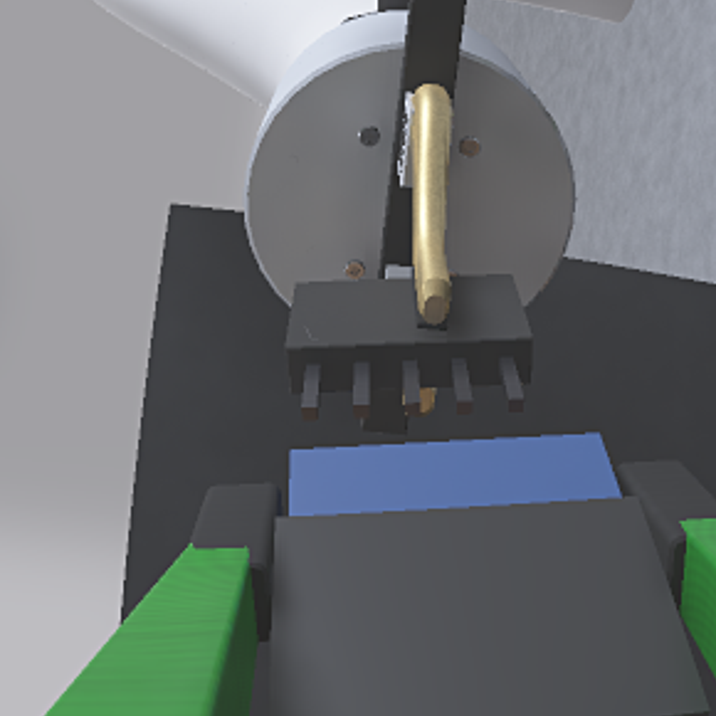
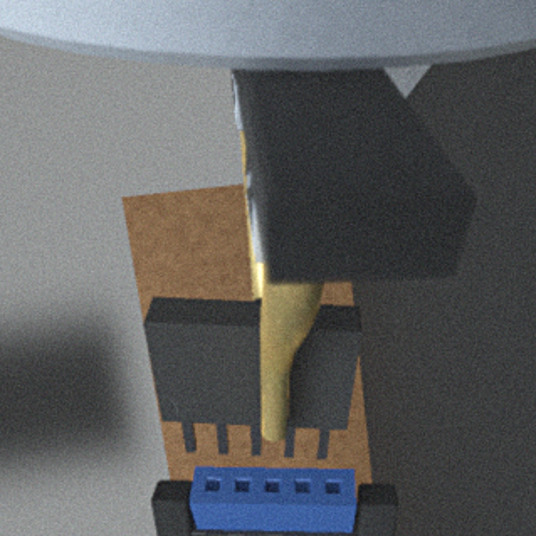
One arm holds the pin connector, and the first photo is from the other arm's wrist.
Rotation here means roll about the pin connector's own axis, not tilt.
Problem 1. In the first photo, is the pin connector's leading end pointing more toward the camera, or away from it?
Toward
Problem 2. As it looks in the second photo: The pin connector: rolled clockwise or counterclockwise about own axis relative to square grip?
Clockwise
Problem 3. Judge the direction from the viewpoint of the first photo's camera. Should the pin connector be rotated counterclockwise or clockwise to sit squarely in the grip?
Clockwise
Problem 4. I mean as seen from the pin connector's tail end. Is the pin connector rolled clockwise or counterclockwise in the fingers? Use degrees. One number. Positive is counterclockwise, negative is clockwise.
-9
